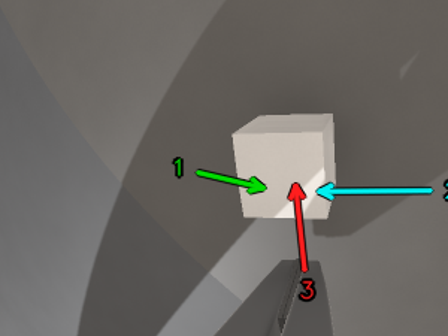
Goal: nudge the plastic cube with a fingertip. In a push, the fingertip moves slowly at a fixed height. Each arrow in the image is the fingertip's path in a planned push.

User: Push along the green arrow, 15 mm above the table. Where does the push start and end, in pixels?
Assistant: From (198, 172) to (262, 187)

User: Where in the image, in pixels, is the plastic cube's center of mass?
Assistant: (289, 162)

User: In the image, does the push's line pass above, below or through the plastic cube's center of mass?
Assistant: Below it

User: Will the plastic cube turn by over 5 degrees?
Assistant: Yes.
